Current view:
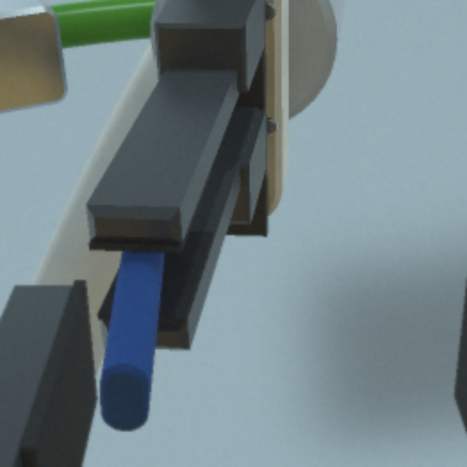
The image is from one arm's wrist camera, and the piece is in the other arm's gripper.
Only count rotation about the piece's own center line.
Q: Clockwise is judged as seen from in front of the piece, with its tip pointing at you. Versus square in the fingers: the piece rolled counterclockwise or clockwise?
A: Clockwise
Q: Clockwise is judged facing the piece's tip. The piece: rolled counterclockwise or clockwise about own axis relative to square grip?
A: Clockwise
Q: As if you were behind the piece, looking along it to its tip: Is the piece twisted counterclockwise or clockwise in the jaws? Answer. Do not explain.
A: Counterclockwise
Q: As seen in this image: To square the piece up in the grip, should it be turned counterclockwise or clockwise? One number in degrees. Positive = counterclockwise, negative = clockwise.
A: 5.2
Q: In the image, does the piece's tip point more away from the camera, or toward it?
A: Toward
